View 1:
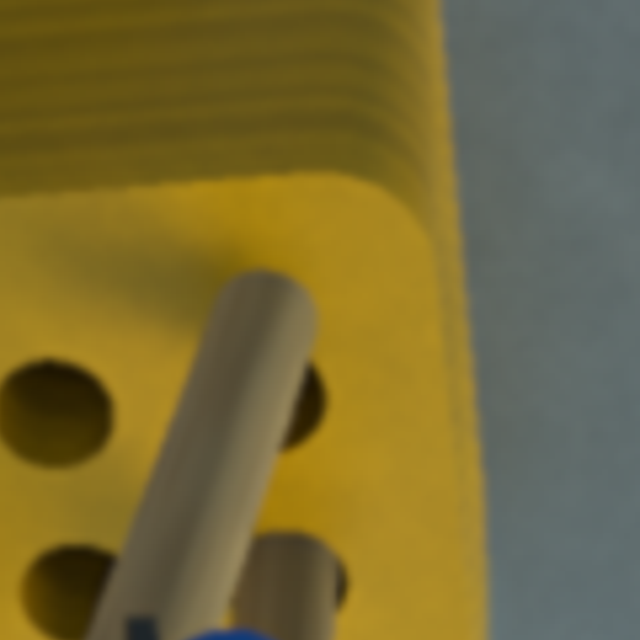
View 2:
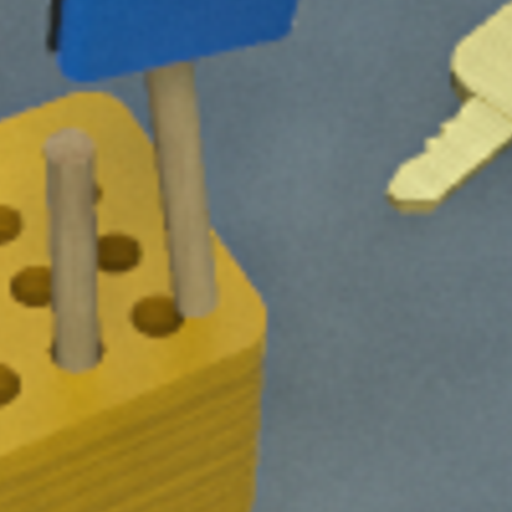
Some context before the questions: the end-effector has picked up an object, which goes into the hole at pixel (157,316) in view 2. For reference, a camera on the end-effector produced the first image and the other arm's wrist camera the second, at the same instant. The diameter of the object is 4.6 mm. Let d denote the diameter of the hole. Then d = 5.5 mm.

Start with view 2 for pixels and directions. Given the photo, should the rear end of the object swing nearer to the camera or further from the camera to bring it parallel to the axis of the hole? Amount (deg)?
nearer, 6 degrees

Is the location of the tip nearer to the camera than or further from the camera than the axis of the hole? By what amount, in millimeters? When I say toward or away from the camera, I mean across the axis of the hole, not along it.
further, 1.6 mm

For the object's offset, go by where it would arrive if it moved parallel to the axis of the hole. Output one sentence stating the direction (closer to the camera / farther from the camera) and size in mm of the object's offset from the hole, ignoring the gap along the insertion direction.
The object is 1.6 mm farther from the camera.

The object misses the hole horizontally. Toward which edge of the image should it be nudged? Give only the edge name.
left

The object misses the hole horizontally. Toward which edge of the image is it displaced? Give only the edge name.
right

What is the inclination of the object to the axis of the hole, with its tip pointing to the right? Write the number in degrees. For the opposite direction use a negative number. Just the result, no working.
6
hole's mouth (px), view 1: (264, 399)
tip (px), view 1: (266, 316)
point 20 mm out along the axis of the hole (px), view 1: (242, 638)
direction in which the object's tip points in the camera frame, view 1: [0.24, -0.50, 0.83]
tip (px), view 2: (196, 301)
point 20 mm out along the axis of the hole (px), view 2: (158, 191)
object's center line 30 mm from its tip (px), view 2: (171, 86)
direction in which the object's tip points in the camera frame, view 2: [0.06, 0.71, 0.70]
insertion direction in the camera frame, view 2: [-0.04, 0.64, 0.77]
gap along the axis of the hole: 0.5 mm
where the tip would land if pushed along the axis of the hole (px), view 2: (196, 304)
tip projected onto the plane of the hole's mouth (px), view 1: (266, 312)
